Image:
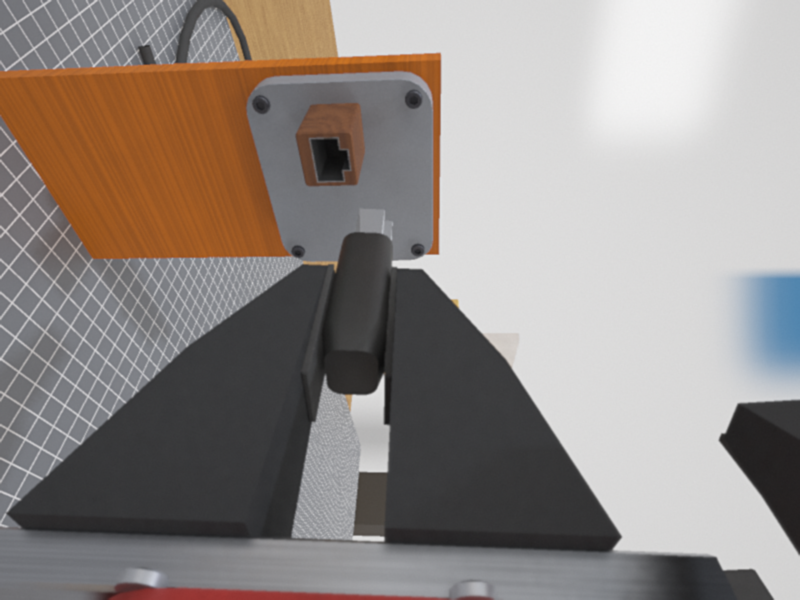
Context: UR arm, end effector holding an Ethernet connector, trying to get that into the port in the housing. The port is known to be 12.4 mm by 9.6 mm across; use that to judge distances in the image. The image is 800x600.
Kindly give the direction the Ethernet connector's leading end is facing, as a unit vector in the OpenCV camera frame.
[0.02, -0.63, 0.78]
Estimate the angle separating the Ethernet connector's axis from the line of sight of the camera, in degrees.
30
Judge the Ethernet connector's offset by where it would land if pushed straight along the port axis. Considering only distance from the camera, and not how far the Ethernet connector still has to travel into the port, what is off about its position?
It is too far from the camera
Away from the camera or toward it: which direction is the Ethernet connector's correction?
Toward the camera.
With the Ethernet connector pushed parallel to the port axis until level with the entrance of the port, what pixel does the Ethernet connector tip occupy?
[375, 204]
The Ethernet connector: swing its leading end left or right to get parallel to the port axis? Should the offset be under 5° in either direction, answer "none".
none
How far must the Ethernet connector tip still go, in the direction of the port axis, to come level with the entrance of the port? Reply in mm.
12.1 mm
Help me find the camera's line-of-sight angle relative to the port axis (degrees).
28
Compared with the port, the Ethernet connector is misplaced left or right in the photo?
Right
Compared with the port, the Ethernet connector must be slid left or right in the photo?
Left
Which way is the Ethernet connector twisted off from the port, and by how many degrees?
Clockwise, 5°
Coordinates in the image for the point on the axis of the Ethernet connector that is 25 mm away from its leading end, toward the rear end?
[364, 282]
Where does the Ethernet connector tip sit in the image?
[372, 227]
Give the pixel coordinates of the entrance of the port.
[327, 160]
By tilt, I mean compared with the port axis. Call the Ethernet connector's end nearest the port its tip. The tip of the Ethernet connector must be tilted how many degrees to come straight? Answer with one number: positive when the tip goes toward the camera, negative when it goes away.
+4°
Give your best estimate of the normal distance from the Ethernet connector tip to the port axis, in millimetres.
18.5
